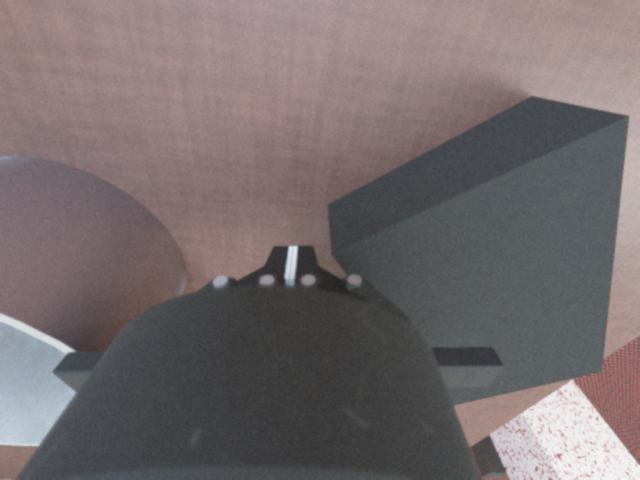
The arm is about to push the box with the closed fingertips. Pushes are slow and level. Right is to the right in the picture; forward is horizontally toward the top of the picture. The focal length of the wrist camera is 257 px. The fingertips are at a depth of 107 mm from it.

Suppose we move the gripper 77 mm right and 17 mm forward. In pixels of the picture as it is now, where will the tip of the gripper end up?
[495, 222]

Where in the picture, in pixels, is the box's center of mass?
[476, 295]

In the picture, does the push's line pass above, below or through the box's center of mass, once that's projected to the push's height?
Above it

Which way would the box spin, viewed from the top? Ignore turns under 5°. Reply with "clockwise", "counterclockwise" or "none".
clockwise

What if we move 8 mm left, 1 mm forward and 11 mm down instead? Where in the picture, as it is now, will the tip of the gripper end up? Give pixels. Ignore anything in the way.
[277, 240]

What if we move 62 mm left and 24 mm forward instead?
[117, 207]

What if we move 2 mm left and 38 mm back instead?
[294, 316]
